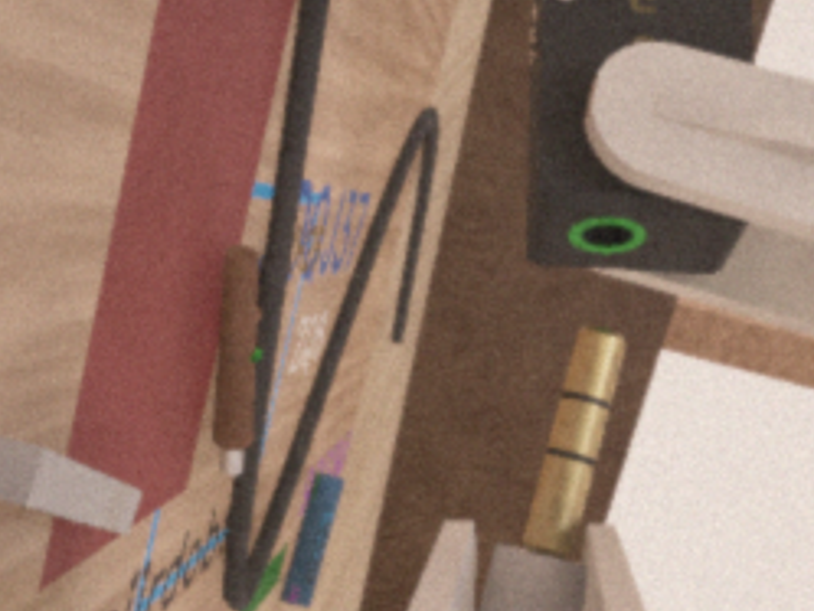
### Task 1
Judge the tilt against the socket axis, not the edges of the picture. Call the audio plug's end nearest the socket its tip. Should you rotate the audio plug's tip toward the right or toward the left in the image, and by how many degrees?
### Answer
Toward the left, 14.3°

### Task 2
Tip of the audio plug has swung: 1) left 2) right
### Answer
2

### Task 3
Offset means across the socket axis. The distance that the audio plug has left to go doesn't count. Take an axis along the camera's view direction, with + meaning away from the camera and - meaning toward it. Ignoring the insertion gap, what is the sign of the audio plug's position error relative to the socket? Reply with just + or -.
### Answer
+

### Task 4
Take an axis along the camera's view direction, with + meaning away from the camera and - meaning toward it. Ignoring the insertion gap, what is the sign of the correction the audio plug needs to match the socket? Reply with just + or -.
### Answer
-

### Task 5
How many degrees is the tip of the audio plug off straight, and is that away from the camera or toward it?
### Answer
10.8°, toward the camera

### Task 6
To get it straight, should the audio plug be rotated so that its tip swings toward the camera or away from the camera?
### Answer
Away from the camera

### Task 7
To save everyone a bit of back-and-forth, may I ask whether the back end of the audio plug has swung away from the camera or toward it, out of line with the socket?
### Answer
Away
